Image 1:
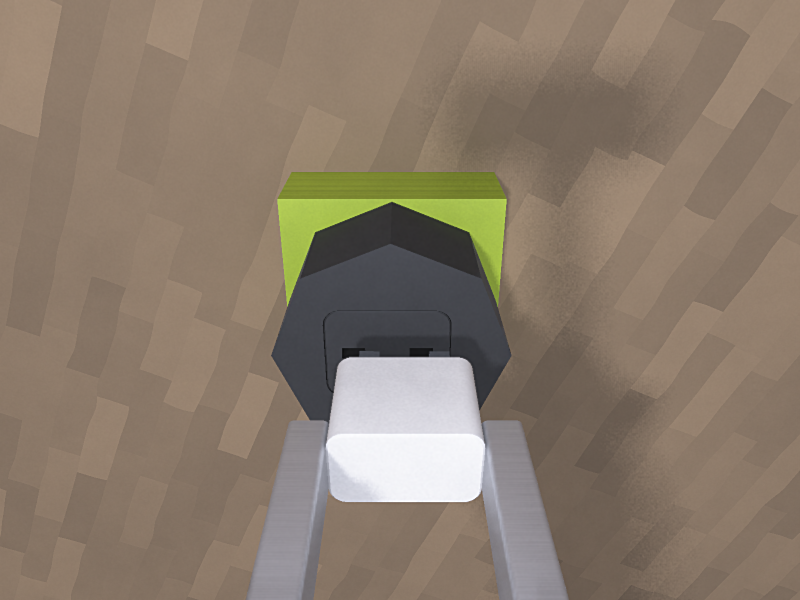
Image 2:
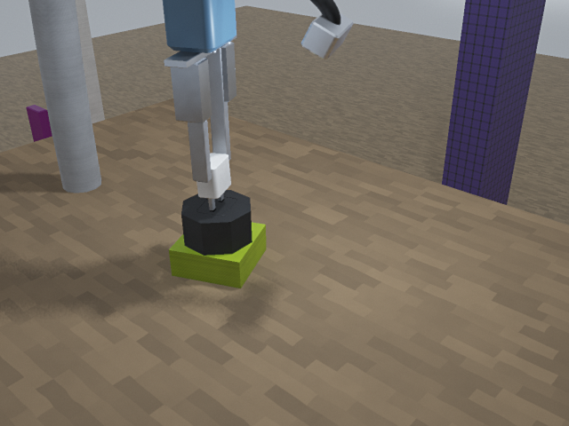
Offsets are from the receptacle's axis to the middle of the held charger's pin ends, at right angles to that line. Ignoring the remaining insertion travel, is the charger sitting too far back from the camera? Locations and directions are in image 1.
No.

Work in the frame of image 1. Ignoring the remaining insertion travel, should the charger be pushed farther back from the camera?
Yes.

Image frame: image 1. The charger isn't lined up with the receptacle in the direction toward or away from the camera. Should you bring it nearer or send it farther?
Farther

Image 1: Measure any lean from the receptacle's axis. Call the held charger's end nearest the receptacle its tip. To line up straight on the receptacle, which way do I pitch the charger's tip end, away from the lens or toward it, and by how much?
Away from the lens, 2°

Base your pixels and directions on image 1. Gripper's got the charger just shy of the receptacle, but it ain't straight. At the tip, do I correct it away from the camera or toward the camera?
Away

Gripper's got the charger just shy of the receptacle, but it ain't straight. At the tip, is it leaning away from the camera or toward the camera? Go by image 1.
Toward

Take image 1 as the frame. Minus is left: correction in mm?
-5.4 mm

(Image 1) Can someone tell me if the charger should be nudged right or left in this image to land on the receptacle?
It should be nudged left.
